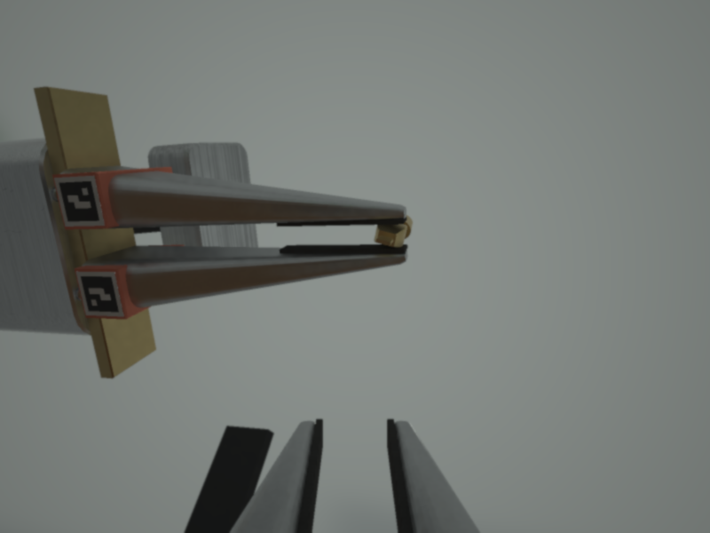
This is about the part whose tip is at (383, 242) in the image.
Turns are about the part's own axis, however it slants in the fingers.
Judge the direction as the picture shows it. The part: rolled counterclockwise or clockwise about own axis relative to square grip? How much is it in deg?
clockwise, 15°
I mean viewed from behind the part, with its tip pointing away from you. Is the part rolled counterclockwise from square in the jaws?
yes
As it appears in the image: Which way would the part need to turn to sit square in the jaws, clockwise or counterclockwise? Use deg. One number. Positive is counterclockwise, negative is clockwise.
15
